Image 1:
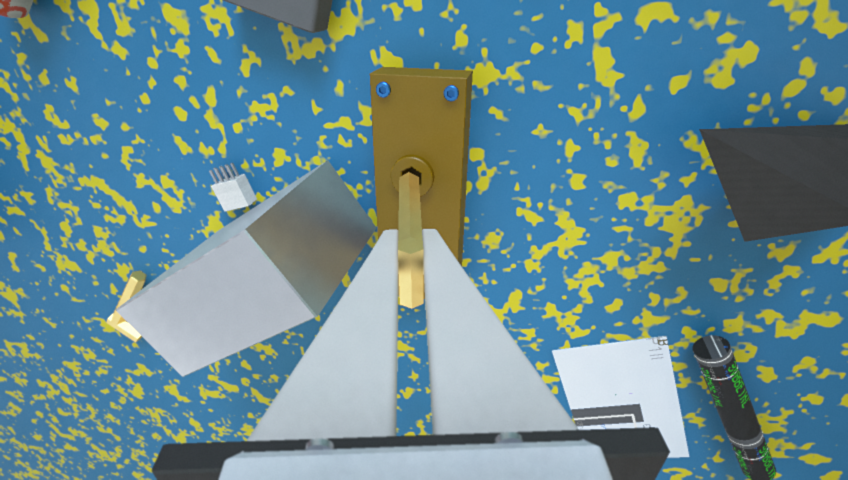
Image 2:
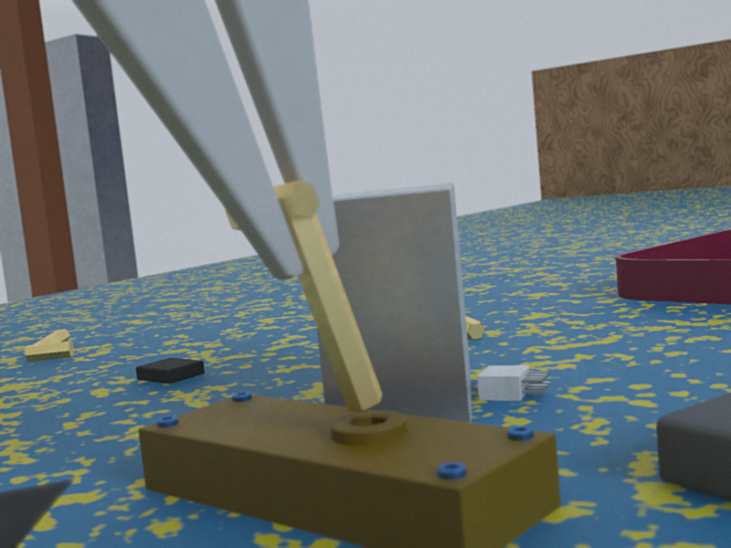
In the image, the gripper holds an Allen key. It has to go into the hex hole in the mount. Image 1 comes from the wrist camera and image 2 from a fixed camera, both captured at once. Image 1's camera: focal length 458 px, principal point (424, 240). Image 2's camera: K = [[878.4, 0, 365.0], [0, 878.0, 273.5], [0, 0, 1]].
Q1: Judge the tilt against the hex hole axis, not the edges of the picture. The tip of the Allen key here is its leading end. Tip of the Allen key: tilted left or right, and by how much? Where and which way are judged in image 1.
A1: Left by 15°
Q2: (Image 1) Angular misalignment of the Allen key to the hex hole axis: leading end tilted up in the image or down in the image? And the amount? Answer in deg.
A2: 6° up
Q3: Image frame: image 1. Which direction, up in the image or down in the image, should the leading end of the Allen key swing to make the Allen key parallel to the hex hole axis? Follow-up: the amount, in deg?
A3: 6° down
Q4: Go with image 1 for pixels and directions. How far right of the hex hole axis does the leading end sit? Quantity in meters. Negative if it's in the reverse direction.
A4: 0.0001
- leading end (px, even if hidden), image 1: (409, 181)
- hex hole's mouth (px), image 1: (411, 178)
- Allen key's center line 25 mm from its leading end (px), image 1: (409, 214)
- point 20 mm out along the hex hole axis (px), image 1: (398, 197)
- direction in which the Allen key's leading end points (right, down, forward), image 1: [-0.04, -0.57, 0.82]
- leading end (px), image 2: (366, 404)
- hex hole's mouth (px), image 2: (367, 420)
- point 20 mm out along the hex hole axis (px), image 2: (359, 336)
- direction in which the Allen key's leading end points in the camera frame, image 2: [0.33, 0.92, 0.23]
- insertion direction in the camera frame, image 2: [0.10, 0.99, 0.11]
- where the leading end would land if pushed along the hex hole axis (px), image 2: (367, 420)
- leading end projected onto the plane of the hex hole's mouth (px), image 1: (411, 178)
